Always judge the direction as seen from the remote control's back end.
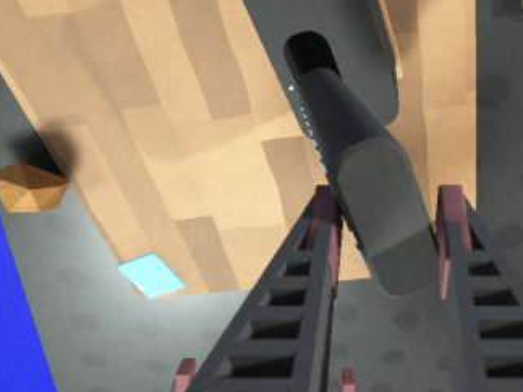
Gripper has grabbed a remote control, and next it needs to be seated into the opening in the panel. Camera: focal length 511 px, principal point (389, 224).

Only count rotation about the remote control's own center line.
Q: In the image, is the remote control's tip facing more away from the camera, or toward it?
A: Away
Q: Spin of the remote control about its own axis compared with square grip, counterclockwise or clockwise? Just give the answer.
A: Counterclockwise
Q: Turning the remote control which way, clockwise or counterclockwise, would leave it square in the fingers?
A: Clockwise
